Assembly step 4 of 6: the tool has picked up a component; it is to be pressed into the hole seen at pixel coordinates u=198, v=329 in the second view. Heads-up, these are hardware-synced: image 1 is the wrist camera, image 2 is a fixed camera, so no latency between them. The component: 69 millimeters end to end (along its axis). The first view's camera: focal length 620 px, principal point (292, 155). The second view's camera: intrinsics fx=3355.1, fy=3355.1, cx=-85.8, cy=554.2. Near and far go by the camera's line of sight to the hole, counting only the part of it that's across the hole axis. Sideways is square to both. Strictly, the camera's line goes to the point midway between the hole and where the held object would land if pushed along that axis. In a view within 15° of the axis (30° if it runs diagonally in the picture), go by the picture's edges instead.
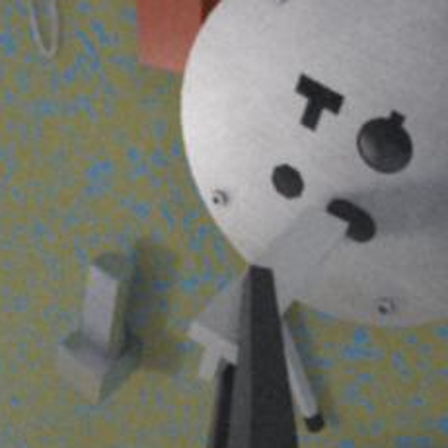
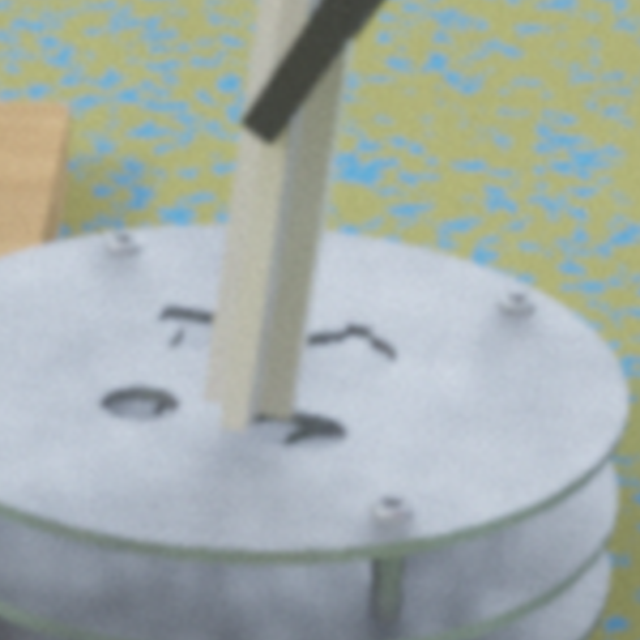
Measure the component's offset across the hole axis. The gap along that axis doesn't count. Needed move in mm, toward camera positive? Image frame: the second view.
-40 mm
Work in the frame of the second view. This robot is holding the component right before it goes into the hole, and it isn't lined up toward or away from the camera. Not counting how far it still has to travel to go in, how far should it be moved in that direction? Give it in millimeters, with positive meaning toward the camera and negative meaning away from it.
-40 mm
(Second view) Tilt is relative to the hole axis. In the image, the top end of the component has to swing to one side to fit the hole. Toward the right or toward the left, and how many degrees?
Toward the left, 5.6°
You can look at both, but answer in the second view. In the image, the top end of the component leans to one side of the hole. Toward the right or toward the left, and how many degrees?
Toward the right, 5.6°
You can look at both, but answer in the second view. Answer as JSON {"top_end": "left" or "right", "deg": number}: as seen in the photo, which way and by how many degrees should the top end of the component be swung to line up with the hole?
{"top_end": "left", "deg": 5.6}
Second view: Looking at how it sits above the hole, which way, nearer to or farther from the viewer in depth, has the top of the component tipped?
Away from the viewer
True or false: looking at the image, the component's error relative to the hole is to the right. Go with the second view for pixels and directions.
True
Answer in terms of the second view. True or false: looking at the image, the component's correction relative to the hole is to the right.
False
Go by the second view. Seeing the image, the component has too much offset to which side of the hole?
The right
